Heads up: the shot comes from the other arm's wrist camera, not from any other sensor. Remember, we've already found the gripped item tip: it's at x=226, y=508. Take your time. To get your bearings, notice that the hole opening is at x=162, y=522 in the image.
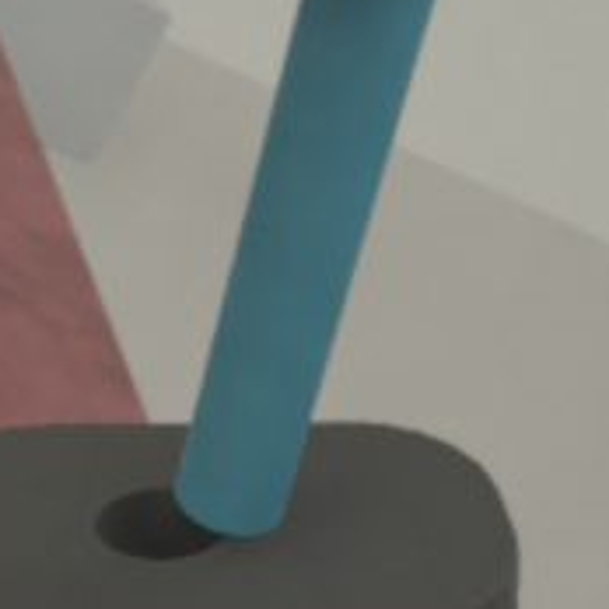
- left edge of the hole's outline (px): x=95, y=523
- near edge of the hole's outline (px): x=161, y=559
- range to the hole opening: 8.0 cm
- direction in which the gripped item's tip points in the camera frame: [-0.21, 0.89, 0.40]
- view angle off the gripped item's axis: 53°
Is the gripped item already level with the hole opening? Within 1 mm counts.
yes
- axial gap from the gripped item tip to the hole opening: 0.7 mm
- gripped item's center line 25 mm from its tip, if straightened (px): x=223, y=38
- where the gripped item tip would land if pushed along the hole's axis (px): x=226, y=521
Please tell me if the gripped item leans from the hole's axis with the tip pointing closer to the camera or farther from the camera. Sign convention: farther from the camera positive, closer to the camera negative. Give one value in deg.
8
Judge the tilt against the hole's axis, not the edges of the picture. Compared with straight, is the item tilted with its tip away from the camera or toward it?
It's tilted with its tip away from the camera.
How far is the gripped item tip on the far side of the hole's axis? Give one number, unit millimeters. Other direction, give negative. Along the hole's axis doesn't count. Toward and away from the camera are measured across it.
0.1
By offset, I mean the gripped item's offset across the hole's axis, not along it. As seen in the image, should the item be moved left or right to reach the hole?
Left
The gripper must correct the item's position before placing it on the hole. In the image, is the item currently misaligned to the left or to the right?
To the right
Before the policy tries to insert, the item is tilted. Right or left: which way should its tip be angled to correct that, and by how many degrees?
Right, 13 degrees
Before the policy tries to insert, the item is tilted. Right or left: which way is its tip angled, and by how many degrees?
Left, 13 degrees
